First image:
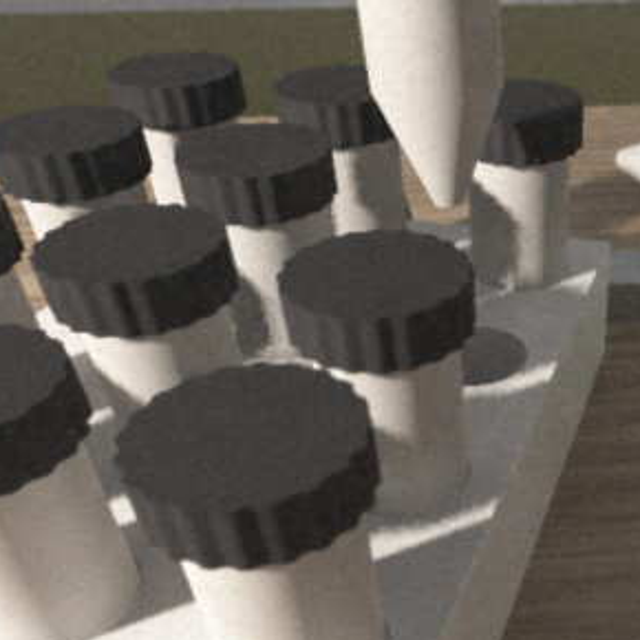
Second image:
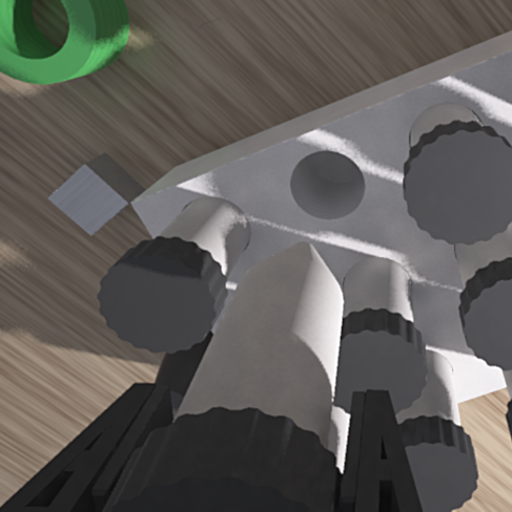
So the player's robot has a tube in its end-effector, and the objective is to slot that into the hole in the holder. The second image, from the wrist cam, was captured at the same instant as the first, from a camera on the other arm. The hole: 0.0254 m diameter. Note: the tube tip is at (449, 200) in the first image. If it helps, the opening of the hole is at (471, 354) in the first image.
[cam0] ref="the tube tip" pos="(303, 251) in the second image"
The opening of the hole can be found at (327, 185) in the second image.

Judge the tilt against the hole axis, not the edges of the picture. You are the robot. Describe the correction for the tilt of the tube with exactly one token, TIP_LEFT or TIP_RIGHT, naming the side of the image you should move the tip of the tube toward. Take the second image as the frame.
TIP_RIGHT
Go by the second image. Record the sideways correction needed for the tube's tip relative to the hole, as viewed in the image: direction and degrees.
Right, 2°
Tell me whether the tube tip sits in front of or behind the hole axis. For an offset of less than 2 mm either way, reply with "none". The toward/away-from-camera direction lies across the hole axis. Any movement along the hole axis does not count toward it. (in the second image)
Behind
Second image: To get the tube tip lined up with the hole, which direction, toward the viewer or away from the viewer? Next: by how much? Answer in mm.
6.0 mm toward
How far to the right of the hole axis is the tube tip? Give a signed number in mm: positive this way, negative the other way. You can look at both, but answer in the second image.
-0.6
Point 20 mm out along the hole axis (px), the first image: (465, 272)
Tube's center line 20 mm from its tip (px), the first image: (438, 97)
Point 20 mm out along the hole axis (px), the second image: (318, 212)
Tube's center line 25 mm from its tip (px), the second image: (287, 310)
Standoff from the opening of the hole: 33.1 mm
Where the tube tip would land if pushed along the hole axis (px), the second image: (321, 200)
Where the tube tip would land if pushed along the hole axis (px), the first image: (459, 342)
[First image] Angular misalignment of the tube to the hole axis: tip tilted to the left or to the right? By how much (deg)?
2 deg right
